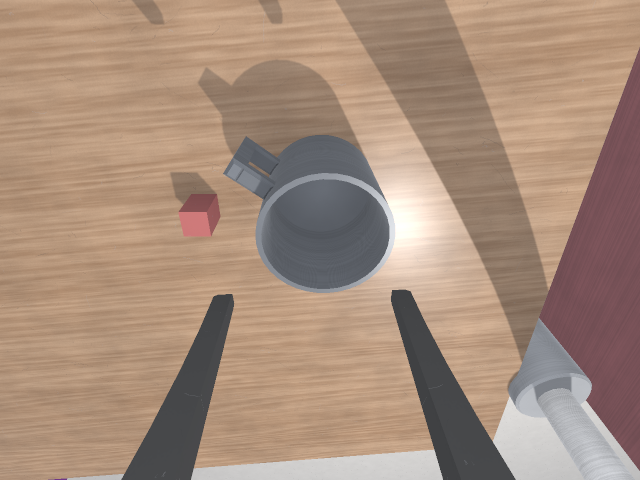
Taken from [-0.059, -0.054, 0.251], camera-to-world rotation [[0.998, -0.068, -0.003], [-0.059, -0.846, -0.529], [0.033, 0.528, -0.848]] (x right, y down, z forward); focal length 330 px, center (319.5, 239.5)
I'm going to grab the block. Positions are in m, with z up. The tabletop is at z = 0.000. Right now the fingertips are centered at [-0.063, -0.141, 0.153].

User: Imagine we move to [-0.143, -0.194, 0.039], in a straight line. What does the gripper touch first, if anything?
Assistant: The mug

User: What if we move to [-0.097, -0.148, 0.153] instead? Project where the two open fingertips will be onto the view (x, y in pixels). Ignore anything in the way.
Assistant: [152, 317] and [306, 313]

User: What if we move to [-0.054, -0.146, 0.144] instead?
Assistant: [262, 291] and [409, 287]

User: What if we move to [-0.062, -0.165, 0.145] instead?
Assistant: [251, 328] and [389, 324]

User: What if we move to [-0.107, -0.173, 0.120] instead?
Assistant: [174, 307] and [292, 304]
